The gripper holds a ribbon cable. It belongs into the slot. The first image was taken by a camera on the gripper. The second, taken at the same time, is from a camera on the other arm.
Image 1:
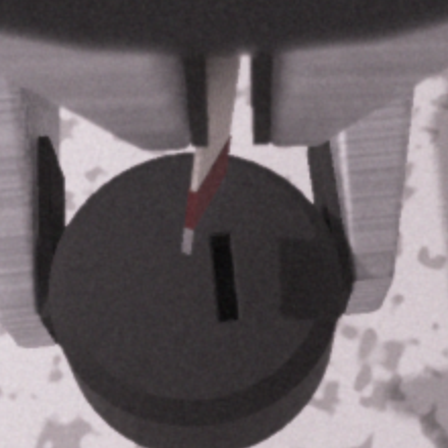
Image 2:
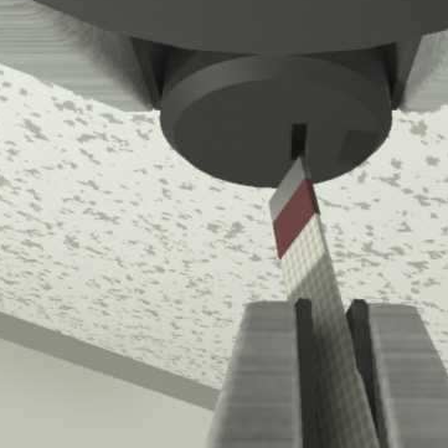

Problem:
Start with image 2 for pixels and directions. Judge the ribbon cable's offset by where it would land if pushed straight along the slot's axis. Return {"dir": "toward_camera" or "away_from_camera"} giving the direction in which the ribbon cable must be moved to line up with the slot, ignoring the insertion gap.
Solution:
{"dir": "away_from_camera"}
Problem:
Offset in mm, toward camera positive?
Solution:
3.3 mm
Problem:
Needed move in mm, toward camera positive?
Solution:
-3.3 mm
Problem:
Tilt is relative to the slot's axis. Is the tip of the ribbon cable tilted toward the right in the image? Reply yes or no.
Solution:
no
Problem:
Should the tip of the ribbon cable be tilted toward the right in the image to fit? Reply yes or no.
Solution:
yes
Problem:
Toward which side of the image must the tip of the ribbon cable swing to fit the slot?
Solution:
Right
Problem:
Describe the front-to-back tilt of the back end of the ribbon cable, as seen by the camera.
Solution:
Leaning toward the camera
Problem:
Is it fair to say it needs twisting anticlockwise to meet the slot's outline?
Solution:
Yes
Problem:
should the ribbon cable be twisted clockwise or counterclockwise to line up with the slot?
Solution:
counterclockwise
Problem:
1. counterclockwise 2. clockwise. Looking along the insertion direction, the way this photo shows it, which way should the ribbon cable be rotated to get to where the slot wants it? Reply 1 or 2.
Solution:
1
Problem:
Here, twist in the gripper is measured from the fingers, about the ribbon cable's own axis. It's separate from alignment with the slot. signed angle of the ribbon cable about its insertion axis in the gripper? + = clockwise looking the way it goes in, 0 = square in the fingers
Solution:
+22.8°
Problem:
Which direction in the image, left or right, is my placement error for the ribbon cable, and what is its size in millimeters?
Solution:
Left, 1.9 mm
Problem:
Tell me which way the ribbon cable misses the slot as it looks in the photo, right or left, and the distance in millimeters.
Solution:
Left, 1.9 millimeters
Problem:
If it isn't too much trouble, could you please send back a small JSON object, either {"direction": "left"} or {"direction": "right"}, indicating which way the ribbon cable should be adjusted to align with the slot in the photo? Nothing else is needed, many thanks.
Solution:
{"direction": "right"}
